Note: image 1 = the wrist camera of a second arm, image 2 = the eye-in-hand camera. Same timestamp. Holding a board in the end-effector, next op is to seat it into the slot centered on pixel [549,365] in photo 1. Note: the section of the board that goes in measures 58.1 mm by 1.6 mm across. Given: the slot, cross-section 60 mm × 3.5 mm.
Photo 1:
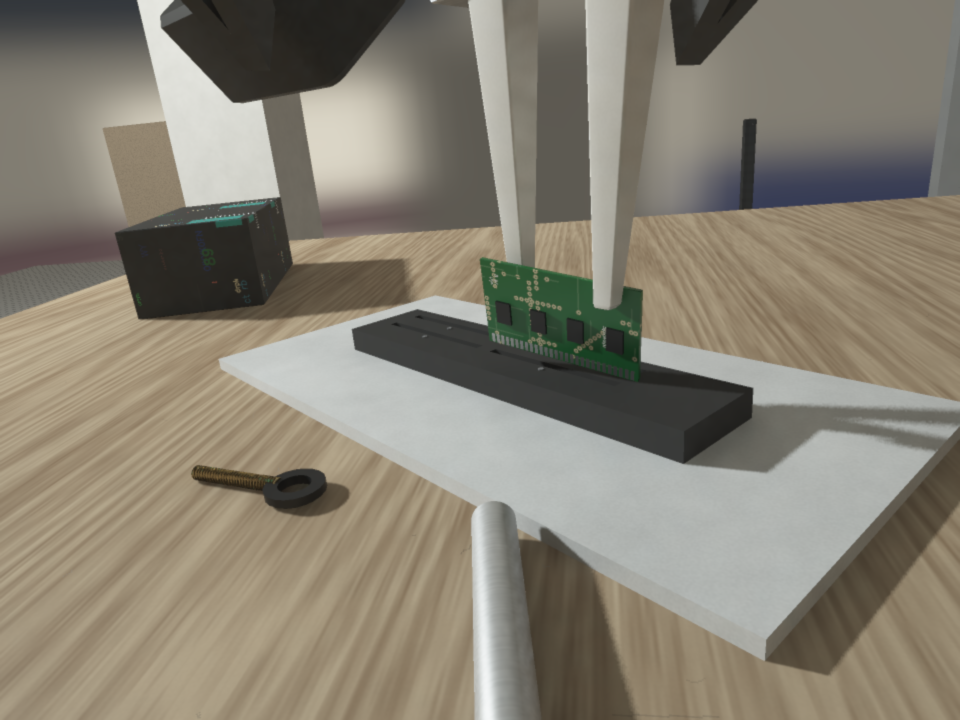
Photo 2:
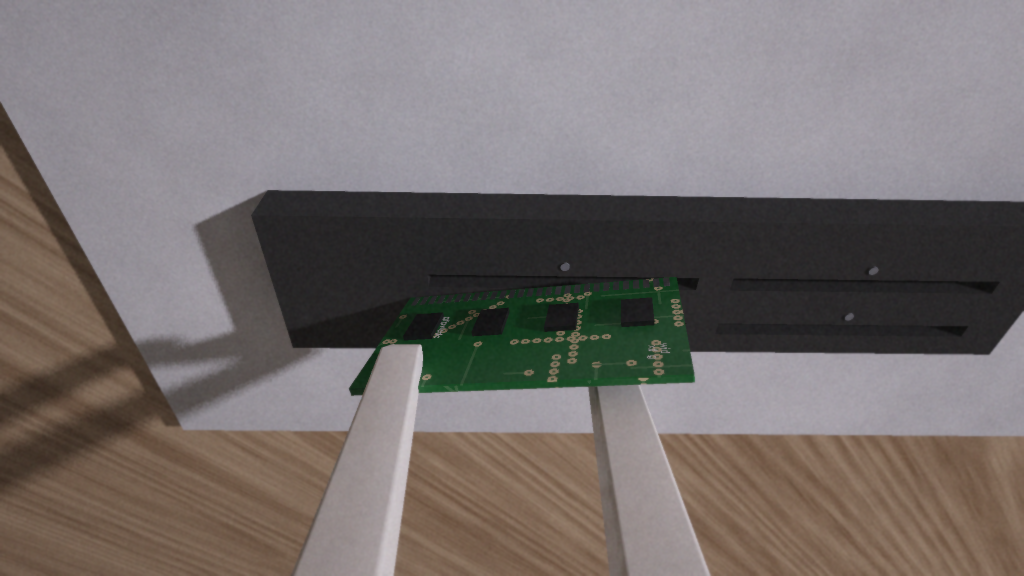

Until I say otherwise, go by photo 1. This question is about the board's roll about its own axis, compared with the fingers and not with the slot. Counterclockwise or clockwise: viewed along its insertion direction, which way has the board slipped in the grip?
It has slipped counterclockwise in the grip.

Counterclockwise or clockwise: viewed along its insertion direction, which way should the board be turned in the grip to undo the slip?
It should be turned clockwise in the grip.

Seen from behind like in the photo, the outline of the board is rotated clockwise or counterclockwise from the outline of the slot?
counterclockwise

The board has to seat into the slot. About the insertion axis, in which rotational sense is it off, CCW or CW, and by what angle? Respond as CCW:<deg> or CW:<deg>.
CCW:12.2

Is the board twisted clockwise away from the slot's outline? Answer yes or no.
No

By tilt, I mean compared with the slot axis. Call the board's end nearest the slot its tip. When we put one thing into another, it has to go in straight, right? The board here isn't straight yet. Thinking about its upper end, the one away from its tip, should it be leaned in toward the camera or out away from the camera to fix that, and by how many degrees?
Out away from the camera, 15.1 degrees.

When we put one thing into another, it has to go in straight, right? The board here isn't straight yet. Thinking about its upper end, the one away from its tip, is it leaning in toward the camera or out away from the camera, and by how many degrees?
In toward the camera, 15.1 degrees.

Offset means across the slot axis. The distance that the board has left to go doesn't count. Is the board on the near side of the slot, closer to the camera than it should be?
Yes

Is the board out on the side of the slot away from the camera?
No

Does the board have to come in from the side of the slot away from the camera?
No

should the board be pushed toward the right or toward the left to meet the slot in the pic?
toward the left
